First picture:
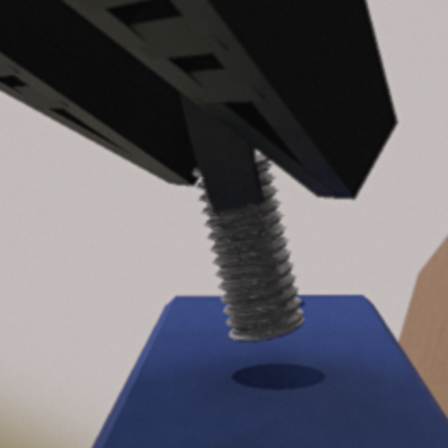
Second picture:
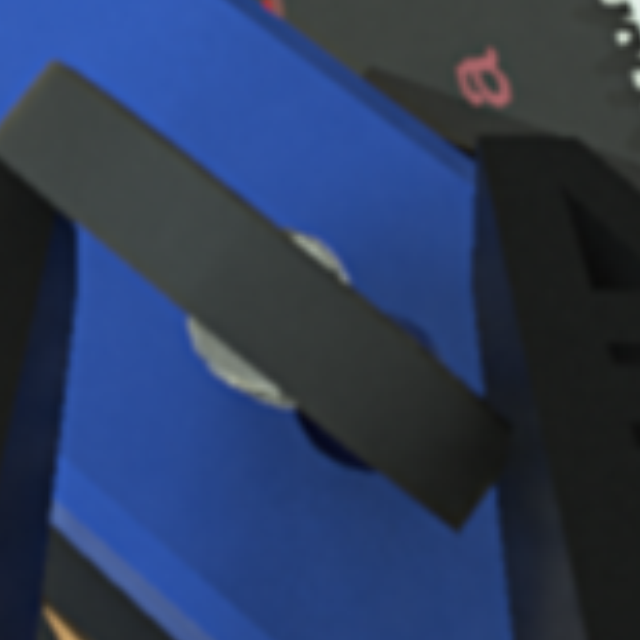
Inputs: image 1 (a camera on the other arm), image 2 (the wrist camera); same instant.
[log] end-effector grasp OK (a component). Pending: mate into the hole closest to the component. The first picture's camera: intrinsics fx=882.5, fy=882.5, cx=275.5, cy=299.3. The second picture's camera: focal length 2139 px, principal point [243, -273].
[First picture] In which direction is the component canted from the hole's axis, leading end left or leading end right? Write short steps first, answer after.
Leading end at [267, 330]
10 mm back along its center line: [247, 234]
If it were straight, that would be at [267, 232]
The difference has a component of 19.7 px left
At about 10.1 px/mm, that's 19.7 / 10.1 = 2.0 mm
Its tail end leans asin(2.0 / 10) = 12° that way, so its leading end points right
Answer: Right
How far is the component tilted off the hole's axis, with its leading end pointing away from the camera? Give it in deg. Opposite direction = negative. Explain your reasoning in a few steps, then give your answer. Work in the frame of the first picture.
If it were straight, the component would be seen about 77° from end-on
It's seen about 74° from end-on
Its tail end leans 77 - 74 = 3° closer to the camera, so its leading end points farther from the camera
Answer: 3
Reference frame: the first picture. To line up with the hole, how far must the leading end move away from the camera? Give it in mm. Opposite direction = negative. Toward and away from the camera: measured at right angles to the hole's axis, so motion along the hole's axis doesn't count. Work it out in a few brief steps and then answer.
The first picture: leading end at [267, 330], hole at [278, 376]
The second picture: leading end at [294, 333], hole at [371, 389]
Let g be the gap along the axis, d the offset away from the first picture's camera, and s the offset to the right in the first picture
s ≈ -1.1 mm
In the first picture it looks 4.6 mm out along the axis: 0.96 g + 0.28 d = 4.6
In the second picture it looks -4.7 mm across the axis (right is positive): -0.87 d + 0.49 s = -4.7
Solving: g = 3.4 mm, d = 4.8 mm
Answer: -4.8
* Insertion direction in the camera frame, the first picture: [0.00, 0.98, 0.19]
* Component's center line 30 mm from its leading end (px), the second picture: [241, 280]
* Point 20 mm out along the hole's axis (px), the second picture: [387, 288]
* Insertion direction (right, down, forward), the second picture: [0.01, 0.51, 0.86]
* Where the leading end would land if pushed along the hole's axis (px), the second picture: [293, 349]
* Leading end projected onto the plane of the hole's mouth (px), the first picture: [267, 363]
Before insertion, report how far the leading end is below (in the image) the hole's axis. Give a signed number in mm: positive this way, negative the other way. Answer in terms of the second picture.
-2.2
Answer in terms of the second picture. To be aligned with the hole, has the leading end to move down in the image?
Yes
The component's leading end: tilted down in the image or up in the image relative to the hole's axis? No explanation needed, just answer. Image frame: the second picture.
Up
